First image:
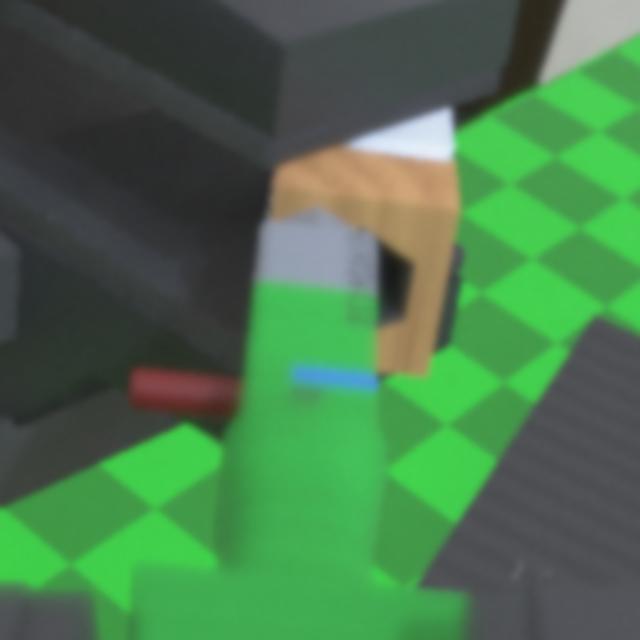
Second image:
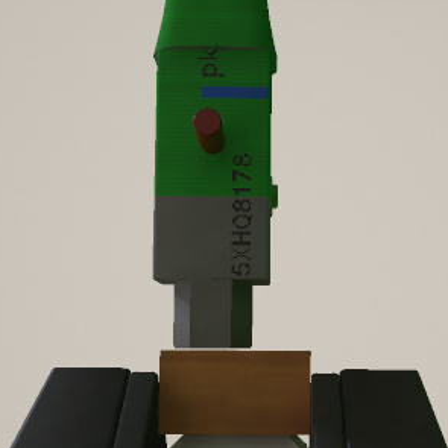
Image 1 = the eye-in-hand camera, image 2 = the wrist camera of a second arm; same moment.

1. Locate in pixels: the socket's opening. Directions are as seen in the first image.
(354, 285)

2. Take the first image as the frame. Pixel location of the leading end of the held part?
(313, 251)

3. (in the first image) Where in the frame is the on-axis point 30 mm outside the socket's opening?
(350, 632)

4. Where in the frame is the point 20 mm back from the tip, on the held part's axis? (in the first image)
(301, 456)

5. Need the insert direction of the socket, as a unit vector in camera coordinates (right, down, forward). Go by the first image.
[0.00, -0.52, 0.86]

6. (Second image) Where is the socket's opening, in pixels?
(239, 350)

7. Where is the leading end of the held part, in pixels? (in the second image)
(212, 348)

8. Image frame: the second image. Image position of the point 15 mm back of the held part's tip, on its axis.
(215, 162)

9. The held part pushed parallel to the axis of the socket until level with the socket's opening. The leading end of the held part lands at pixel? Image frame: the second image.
(212, 350)

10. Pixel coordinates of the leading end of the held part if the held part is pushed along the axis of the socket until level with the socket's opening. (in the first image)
(313, 250)

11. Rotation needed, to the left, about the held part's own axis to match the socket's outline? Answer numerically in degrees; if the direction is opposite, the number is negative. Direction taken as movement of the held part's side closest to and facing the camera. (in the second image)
1

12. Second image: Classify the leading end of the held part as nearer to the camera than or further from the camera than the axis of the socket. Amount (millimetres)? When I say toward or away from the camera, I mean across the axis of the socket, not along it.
2.5 mm nearer

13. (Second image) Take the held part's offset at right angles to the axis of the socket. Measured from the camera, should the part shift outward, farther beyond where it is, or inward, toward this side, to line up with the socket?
Outward

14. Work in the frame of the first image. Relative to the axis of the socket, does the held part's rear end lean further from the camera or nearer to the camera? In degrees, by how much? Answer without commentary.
0°
